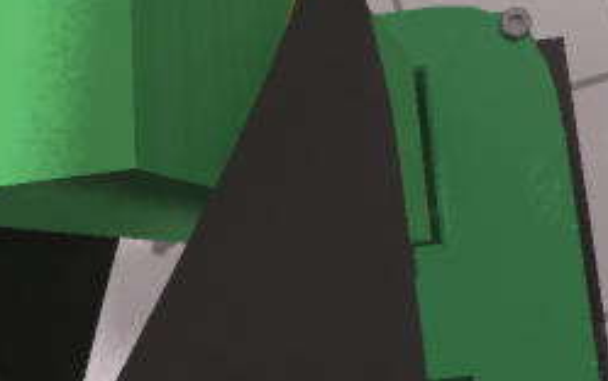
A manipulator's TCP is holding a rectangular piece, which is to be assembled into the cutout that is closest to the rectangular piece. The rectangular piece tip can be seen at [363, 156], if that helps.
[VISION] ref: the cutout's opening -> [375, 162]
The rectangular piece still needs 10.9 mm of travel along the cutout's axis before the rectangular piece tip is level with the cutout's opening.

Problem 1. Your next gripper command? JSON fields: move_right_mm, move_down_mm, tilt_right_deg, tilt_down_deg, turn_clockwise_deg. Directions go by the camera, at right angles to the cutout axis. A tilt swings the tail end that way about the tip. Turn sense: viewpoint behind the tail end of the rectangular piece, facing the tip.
{"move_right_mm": 0.0, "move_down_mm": 0.0, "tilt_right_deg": 0, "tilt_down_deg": 0, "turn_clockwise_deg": 0}
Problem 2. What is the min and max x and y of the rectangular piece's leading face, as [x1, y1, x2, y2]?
[299, 60, 431, 255]
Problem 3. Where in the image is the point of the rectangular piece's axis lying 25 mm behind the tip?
[330, 137]
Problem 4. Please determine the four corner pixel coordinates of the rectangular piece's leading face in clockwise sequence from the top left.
[299, 75], [412, 60], [431, 241], [313, 255]
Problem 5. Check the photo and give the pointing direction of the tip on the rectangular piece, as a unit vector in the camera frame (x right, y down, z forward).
[0.13, 0.28, 0.95]
